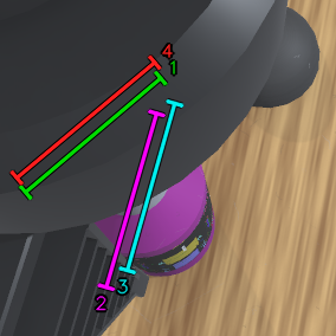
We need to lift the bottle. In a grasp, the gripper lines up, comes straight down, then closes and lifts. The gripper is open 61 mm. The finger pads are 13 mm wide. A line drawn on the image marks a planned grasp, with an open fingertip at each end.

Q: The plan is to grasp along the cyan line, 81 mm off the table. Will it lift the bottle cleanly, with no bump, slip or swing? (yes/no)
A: yes
